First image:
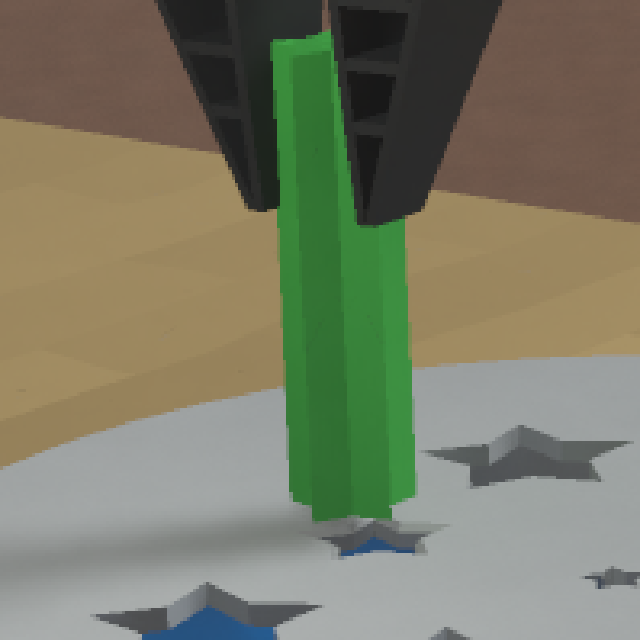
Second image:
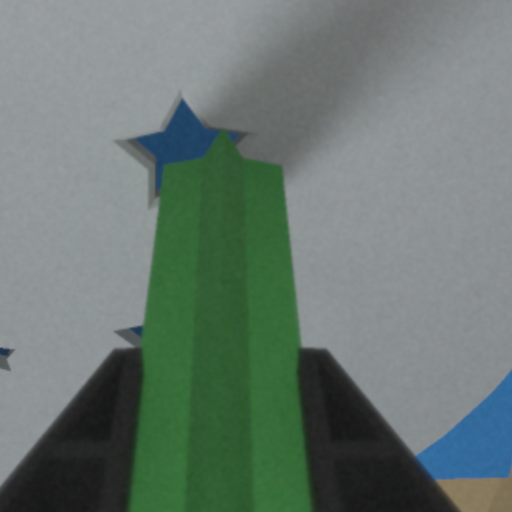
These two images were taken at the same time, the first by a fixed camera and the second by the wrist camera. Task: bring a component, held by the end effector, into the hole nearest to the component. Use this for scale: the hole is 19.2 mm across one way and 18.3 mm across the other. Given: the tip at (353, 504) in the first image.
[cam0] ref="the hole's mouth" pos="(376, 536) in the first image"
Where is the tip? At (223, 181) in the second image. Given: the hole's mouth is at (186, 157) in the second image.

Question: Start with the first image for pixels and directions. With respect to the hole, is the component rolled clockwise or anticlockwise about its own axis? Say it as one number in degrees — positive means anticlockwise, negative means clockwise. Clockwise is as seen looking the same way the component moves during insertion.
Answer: -3
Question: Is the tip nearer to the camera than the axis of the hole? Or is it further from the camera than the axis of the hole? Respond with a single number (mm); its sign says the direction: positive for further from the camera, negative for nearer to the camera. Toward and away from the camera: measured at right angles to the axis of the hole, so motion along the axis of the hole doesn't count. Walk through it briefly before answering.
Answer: The first image: tip at (353, 504), hole at (376, 536)
The second image: tip at (223, 181), hole at (186, 157)
Let g be the gap along the axis, d the offset away from the first image's camera, and s the offset to the right in the first image
s ≈ -3.1 mm
In the first image it looks 4.6 mm out along the axis: 0.95 g + 0.32 d = 4.6
In the second image it looks 5.9 mm across the axis (right is positive): 0.68 d - 0.73 s = 5.9
Solving: g = 3.0 mm, d = 5.3 mm
Answer: 5.3
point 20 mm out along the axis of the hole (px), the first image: (369, 401)
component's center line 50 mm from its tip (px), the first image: (337, 167)
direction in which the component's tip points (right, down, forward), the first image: [0.05, 0.98, 0.19]
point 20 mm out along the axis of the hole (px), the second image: (180, 232)
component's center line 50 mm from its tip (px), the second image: (220, 437)
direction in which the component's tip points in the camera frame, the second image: [0.01, -0.54, 0.84]
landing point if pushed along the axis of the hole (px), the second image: (223, 170)
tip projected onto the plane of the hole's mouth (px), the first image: (354, 524)
